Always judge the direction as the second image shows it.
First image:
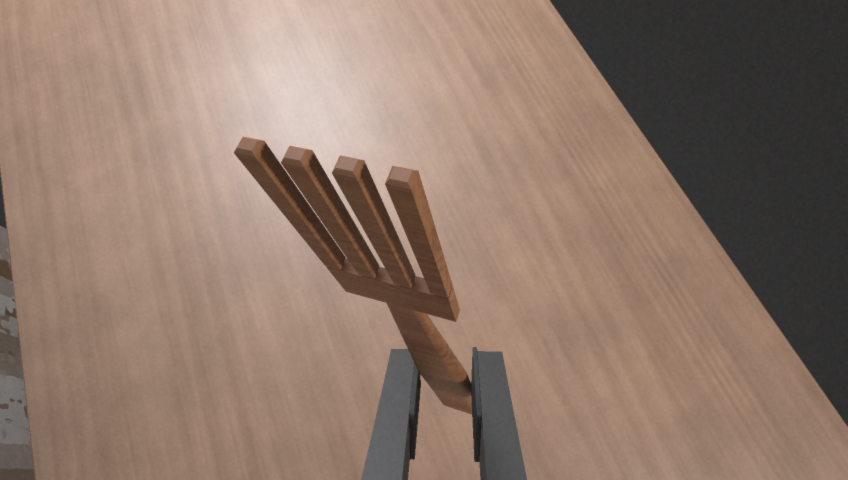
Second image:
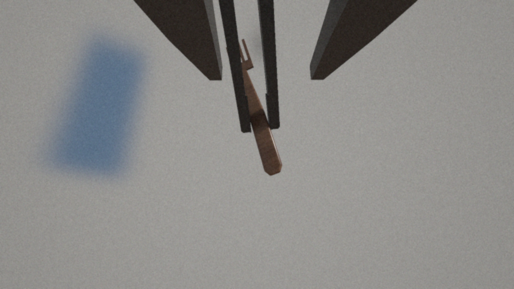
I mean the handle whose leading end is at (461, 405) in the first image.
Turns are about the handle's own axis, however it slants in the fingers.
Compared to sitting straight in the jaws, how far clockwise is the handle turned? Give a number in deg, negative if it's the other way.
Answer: -17

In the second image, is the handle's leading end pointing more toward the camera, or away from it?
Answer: Toward

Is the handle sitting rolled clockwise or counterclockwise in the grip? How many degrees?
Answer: Counterclockwise, 17°
